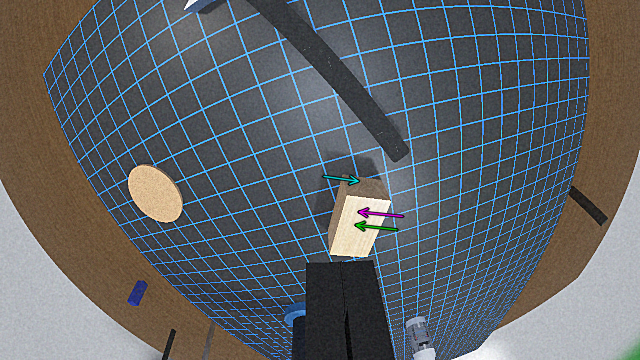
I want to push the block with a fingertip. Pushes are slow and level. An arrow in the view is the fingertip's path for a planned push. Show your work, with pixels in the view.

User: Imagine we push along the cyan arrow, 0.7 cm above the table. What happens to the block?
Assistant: Center of mass: (355, 218)
Path: (323, 176) to (357, 181)
Looking along the push, its line passes 3.9 cm left of the center of mass.
Pushing on the left turns it clockwise.
Answer: It slides, and turns clockwise by about 30° (seen from above).
